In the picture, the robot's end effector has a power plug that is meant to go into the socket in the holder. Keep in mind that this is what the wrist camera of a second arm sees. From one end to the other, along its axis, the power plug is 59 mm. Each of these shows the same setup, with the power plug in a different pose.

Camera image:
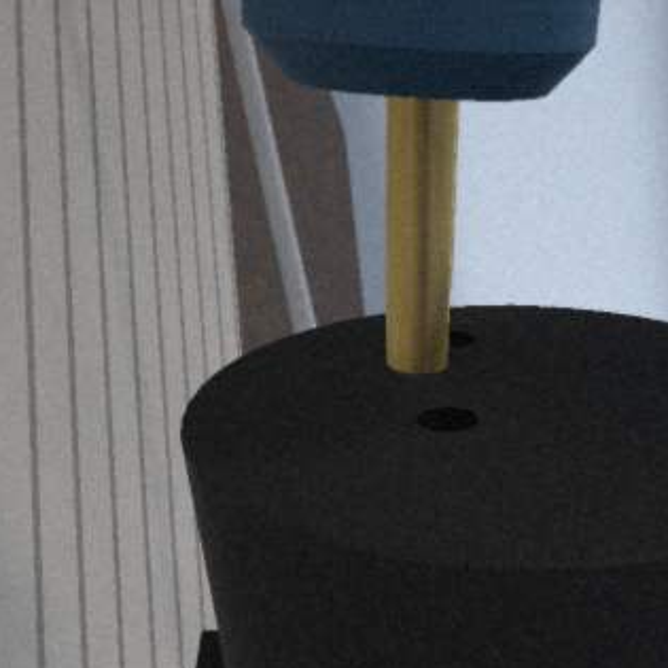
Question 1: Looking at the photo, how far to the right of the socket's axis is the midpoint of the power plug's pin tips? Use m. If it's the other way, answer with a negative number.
-0.002
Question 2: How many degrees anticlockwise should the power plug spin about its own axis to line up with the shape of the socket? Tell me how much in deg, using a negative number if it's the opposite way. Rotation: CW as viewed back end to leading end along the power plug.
1
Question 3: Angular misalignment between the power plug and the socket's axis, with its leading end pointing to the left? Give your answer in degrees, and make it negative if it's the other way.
3

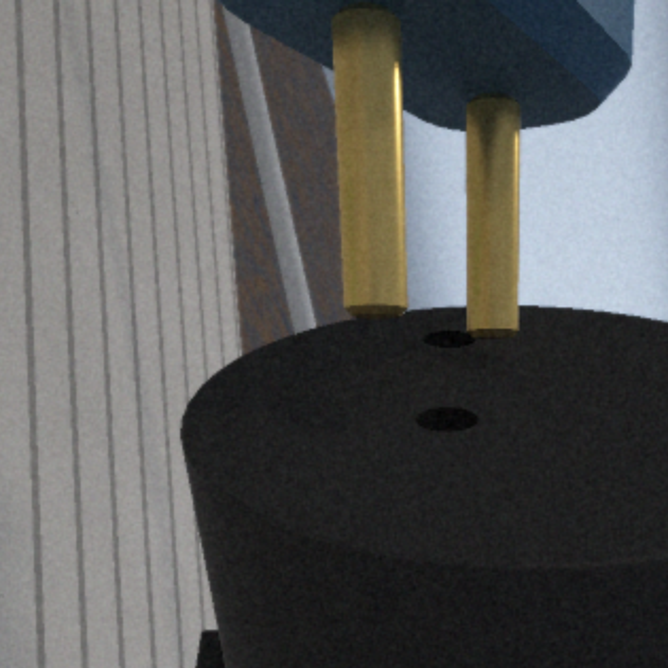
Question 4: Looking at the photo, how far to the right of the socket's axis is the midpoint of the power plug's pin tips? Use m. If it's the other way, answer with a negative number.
-0.001
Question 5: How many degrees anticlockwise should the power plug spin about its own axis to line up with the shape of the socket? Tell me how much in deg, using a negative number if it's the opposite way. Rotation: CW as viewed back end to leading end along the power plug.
26
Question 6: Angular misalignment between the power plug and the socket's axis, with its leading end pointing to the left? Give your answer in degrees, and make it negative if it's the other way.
0

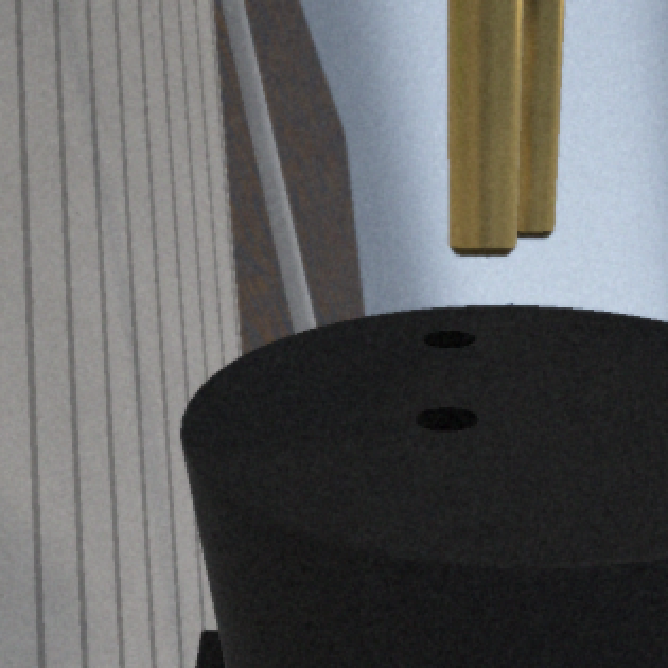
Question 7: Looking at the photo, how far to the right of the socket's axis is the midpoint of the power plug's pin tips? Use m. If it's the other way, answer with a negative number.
0.005
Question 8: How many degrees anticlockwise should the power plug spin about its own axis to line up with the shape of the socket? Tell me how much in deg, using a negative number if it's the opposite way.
12
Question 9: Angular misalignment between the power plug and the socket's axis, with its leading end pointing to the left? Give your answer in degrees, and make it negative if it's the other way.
0

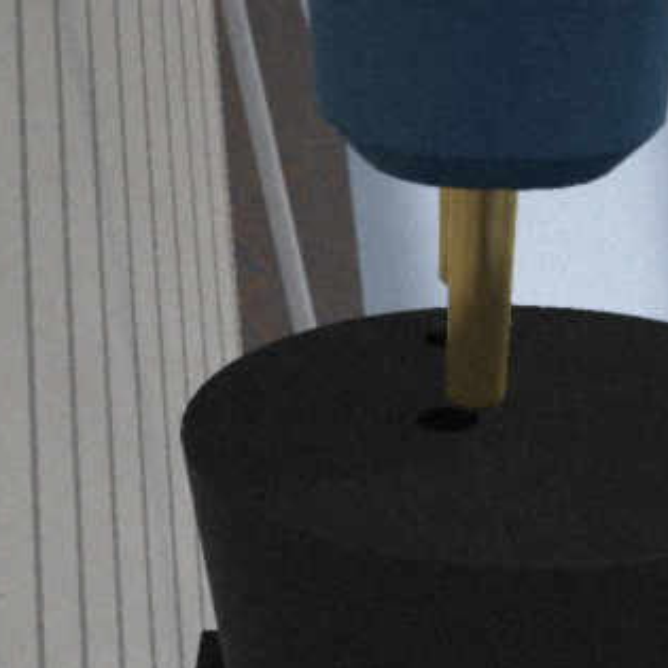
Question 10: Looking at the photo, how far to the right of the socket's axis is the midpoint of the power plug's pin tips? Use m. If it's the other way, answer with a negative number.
0.002
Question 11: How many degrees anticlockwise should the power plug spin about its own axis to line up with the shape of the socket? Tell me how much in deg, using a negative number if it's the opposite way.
-3
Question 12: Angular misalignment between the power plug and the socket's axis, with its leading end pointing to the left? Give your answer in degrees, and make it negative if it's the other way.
2

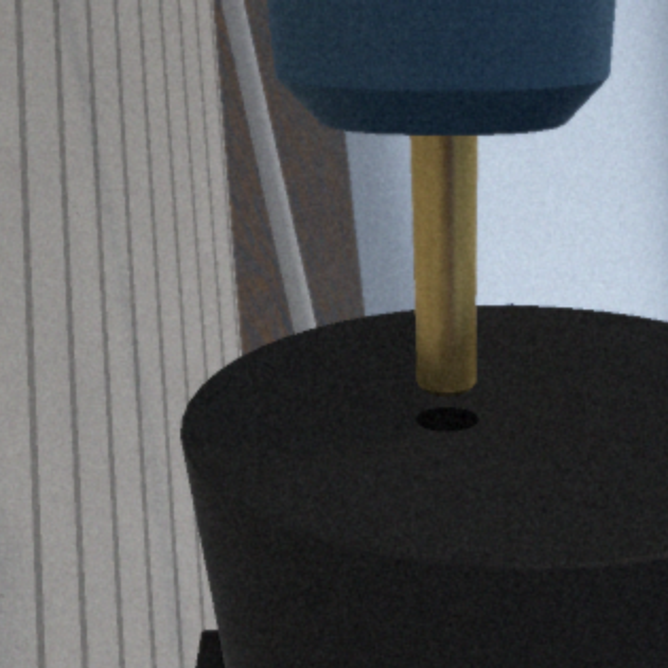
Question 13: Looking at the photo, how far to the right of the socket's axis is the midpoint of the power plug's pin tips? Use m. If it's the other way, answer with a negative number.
0.000
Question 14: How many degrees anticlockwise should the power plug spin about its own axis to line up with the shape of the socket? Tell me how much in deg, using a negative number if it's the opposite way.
0
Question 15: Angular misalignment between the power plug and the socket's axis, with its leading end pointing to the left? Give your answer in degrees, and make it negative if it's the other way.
0

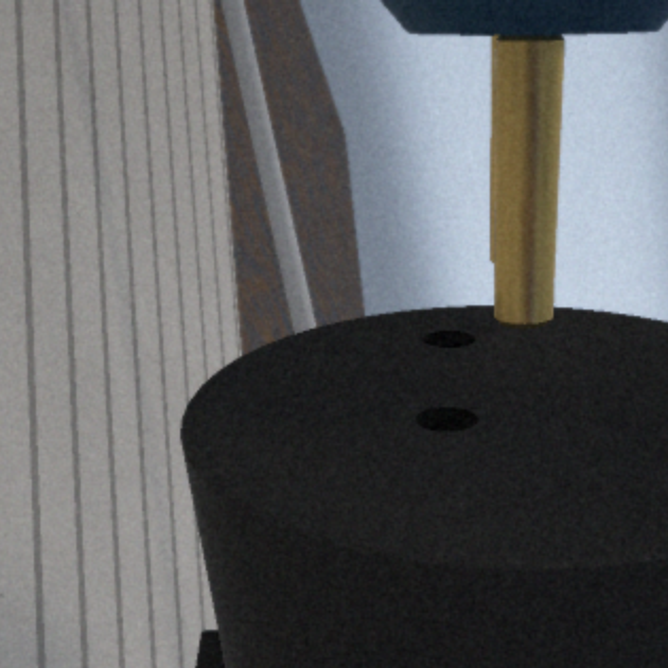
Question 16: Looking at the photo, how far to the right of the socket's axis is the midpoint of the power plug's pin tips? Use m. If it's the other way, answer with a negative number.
0.006
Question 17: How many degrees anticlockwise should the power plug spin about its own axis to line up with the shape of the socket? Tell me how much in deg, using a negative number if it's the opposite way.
0
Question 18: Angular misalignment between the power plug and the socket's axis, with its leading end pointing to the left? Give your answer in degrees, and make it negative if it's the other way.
-1

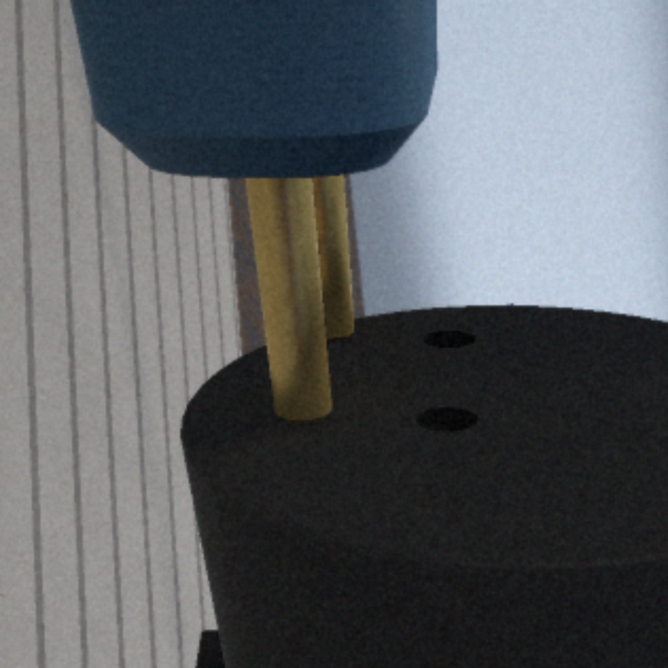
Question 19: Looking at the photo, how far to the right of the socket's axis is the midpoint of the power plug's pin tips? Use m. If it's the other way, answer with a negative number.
-0.011
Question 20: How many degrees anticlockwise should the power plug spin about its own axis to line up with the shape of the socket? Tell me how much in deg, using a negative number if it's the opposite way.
0
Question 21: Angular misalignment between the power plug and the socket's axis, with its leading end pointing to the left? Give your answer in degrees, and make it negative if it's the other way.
0

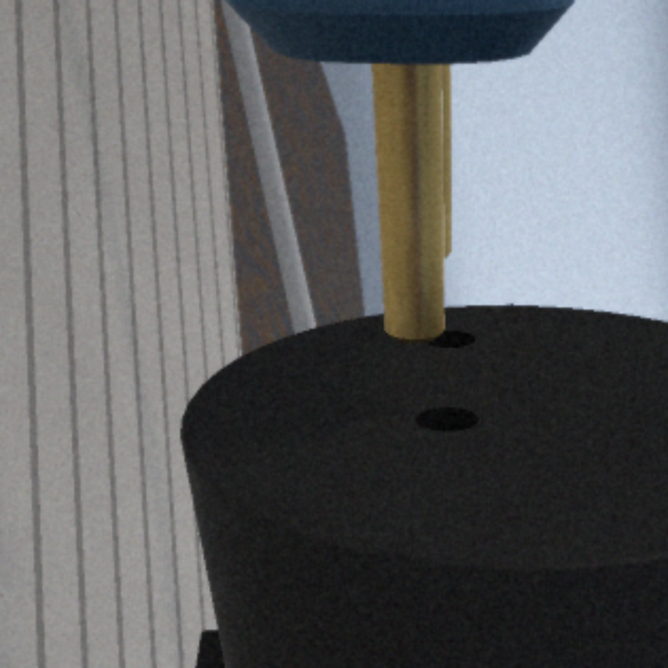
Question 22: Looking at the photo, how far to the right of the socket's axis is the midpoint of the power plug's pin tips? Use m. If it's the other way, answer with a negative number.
-0.002
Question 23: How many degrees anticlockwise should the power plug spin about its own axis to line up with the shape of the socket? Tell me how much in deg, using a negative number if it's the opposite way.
1
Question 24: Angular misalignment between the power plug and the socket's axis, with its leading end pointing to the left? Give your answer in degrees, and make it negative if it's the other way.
0
